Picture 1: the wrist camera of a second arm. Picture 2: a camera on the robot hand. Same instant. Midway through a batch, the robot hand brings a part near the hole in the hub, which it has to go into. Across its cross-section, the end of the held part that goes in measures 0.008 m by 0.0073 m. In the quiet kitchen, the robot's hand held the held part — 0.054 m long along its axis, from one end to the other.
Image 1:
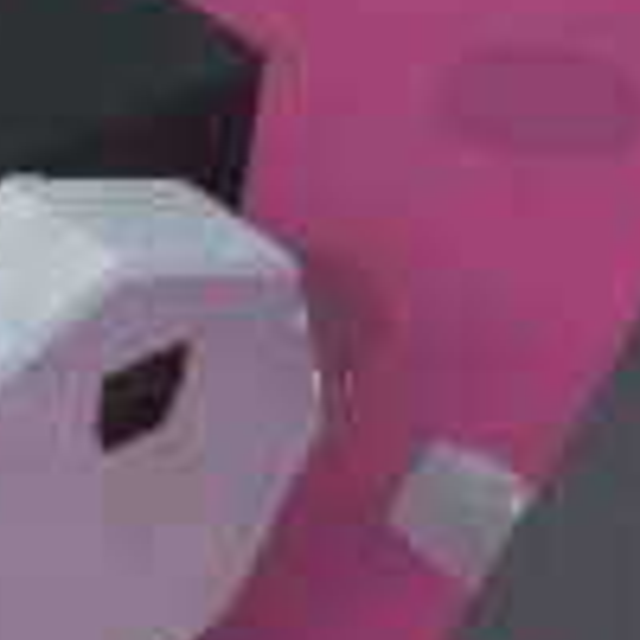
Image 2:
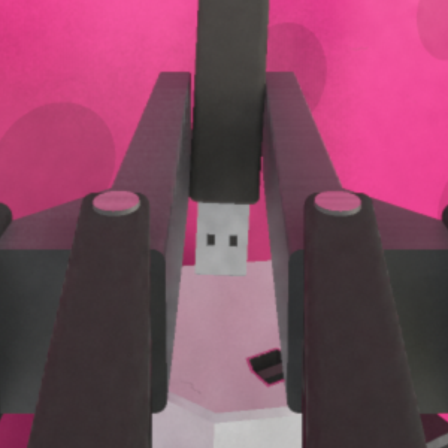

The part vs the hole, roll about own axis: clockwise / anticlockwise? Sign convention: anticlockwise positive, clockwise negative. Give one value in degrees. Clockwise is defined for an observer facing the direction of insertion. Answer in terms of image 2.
-32
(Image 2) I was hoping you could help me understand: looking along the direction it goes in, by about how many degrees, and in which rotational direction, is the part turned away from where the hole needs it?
32° clockwise
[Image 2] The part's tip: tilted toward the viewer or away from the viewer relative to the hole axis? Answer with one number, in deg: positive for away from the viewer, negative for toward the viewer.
-4
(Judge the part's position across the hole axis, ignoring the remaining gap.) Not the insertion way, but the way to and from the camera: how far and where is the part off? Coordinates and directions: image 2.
6.4 mm too close to the camera
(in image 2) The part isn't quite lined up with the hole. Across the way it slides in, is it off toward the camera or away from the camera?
toward
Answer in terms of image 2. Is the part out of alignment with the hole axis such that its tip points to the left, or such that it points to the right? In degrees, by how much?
1° left
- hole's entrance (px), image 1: (139, 399)
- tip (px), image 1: (432, 485)
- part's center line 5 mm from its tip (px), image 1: (477, 524)
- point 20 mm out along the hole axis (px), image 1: (317, 539)
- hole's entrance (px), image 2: (275, 365)
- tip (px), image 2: (220, 266)
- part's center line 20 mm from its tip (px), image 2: (226, 143)
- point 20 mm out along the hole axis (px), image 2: (279, 253)
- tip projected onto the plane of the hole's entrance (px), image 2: (217, 385)
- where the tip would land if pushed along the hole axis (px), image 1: (247, 349)
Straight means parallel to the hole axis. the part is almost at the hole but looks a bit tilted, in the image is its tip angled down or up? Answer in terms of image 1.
its tip is angled up.
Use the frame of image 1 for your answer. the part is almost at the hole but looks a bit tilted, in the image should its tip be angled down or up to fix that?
its tip should be angled down.
